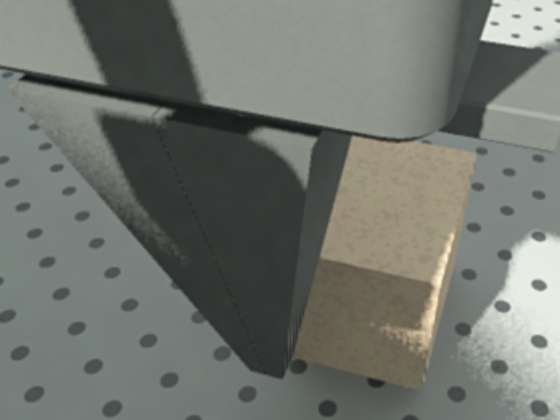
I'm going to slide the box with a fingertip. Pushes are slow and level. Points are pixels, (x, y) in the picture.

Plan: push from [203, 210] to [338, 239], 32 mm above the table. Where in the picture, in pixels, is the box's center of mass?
[380, 258]

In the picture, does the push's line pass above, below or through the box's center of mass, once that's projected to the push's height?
Through it

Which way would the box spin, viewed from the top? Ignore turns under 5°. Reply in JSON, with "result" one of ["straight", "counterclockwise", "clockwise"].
{"result": "straight"}
